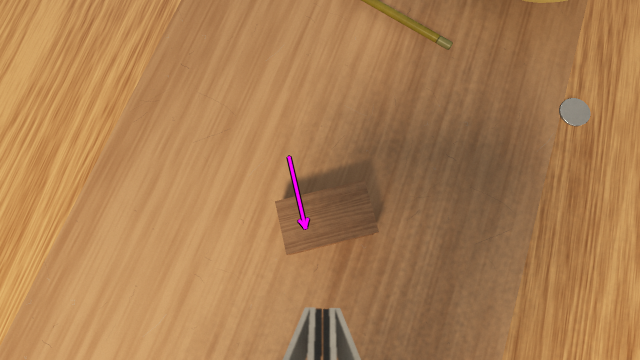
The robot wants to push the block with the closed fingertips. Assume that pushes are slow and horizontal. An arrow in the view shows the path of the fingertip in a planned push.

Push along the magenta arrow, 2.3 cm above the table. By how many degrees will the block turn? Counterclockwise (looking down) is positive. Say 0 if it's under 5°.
50

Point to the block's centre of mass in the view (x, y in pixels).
(326, 218)
